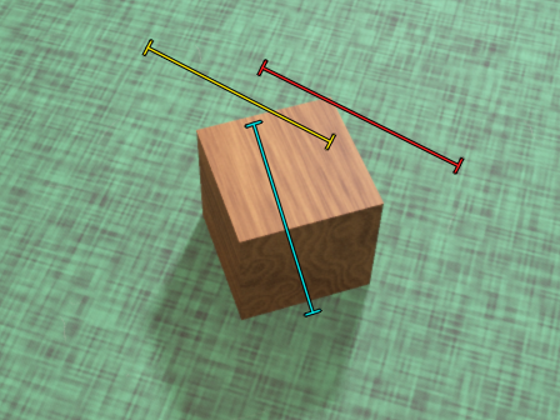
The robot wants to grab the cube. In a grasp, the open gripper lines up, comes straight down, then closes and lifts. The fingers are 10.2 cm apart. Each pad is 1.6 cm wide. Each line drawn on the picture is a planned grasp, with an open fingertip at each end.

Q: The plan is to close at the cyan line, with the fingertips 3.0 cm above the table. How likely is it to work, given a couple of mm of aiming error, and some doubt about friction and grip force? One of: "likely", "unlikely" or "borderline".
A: likely
